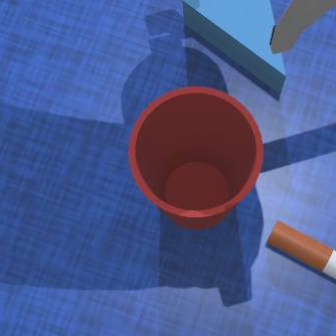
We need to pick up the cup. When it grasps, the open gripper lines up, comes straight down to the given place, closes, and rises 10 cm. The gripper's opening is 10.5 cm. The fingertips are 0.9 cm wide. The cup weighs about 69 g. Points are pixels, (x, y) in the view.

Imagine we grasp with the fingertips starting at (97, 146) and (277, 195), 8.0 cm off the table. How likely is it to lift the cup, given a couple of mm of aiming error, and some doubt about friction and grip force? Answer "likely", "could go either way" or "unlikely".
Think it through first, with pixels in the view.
Way in: clear.
The fingers overlap it by 3.4 cm from their tips.
Width at the pads: 6.5 cm
Once gripped, the pads press on it about 5° from head-on.
Weight: about 69 g
Center of mass: (196, 175), 0.4 cm horizontally from the middle of where it's gripped
The pads can hold that.
Answer: likely
